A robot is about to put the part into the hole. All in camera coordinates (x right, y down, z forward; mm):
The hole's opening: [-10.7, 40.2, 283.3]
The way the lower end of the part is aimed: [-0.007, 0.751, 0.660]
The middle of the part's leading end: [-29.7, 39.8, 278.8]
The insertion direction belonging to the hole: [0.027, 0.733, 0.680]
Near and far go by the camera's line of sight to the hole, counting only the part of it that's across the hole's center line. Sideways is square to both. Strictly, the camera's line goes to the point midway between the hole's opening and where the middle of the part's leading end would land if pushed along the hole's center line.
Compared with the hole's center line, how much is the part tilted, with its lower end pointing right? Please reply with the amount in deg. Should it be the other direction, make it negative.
-2

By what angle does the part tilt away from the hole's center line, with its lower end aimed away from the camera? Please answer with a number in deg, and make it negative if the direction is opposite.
-1

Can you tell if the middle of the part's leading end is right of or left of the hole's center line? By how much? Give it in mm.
left, 19 mm
